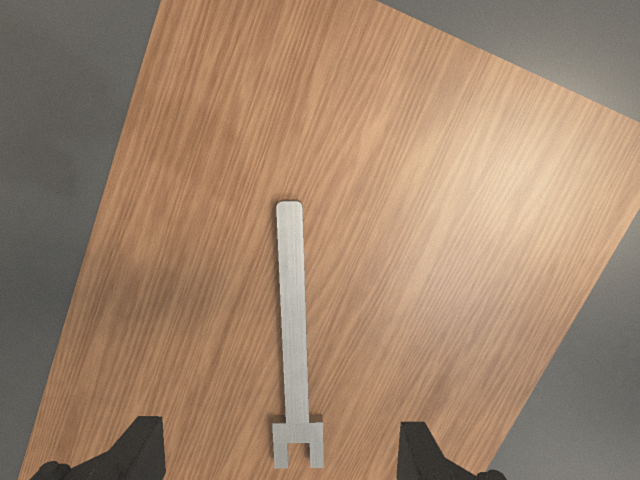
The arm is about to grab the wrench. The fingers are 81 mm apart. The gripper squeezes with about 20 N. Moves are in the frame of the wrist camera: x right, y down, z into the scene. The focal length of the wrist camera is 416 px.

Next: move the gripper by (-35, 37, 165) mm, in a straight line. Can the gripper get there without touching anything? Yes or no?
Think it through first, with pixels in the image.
Path of the gripper's tip: (281, 447) to (254, 386)
Height above the table: 179 mm to 26 mm
Nothing is in the way.
Answer: Yes

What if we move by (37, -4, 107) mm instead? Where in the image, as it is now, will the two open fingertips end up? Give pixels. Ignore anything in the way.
(292, 351) and (426, 354)

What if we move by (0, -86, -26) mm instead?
(129, 185) and (415, 192)

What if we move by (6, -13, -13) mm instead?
(168, 422) and (424, 427)

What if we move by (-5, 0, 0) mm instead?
(150, 444) and (384, 449)

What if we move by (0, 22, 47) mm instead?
(202, 441) and (379, 445)

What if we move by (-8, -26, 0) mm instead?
(140, 370) and (374, 375)

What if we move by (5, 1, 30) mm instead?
(203, 412) and (397, 416)
